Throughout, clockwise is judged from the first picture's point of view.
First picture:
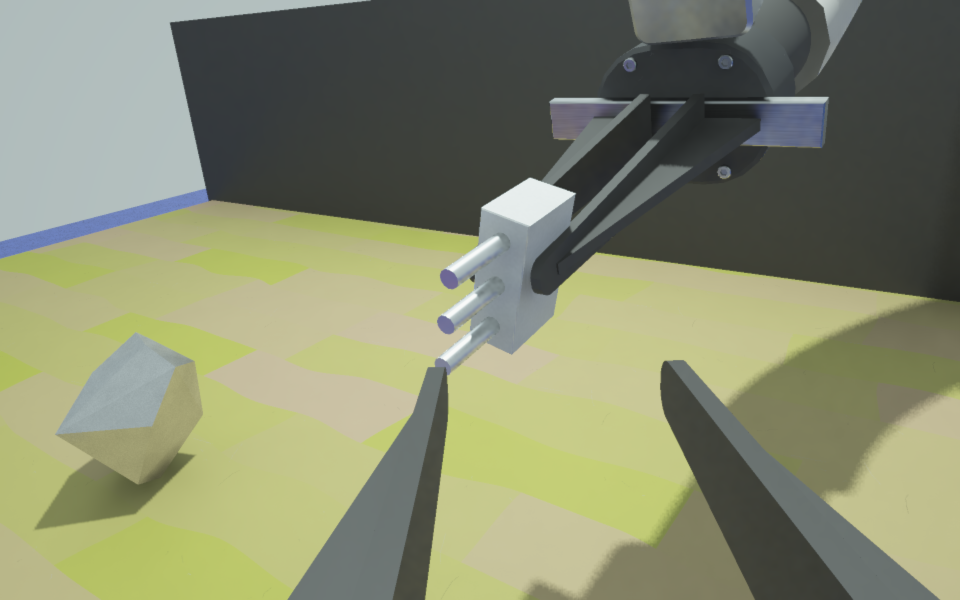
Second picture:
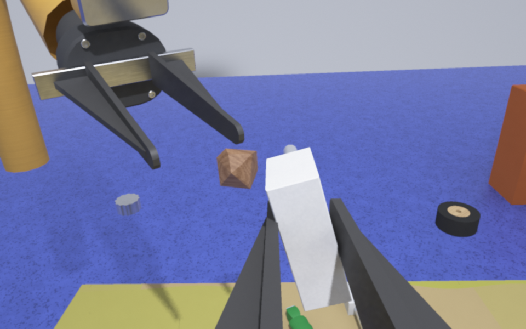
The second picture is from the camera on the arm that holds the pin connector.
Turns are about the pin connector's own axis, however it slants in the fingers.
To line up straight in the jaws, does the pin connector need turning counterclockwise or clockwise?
Counterclockwise
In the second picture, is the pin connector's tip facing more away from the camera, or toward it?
Away
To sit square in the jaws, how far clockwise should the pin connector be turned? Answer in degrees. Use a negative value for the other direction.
-14
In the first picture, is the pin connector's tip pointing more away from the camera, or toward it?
Toward
